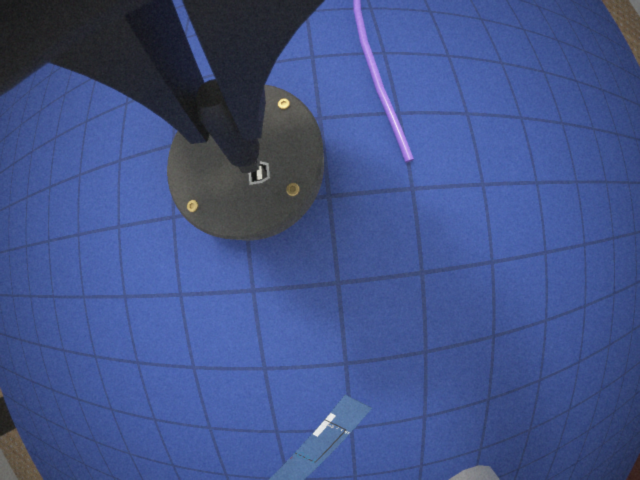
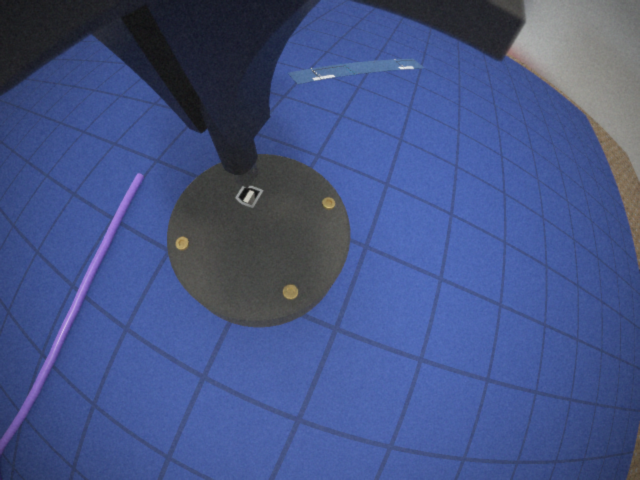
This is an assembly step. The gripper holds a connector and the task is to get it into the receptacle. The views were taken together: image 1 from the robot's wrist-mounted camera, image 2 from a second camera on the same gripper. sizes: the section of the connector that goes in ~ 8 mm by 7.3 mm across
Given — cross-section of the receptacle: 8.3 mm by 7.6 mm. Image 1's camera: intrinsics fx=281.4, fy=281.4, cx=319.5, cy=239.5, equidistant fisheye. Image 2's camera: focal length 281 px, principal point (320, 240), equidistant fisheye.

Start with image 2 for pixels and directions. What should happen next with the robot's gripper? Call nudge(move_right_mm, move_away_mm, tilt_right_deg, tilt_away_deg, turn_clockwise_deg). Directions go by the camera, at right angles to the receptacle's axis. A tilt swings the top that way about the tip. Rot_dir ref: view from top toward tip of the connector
nudge(0.1, 0.0, 6, 4, -7)
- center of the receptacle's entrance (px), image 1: (258, 172)
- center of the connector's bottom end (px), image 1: (251, 164)
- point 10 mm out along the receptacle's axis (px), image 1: (253, 166)
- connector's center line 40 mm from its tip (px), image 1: (221, 110)
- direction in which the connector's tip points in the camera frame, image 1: [0.00, 0.15, 0.99]
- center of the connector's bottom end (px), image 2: (246, 178)
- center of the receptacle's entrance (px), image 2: (248, 195)
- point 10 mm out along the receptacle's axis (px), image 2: (246, 182)
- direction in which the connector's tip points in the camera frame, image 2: [-0.05, 0.34, 0.94]
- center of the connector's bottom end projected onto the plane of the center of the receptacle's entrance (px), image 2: (248, 195)
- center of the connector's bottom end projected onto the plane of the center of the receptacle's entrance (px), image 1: (258, 172)
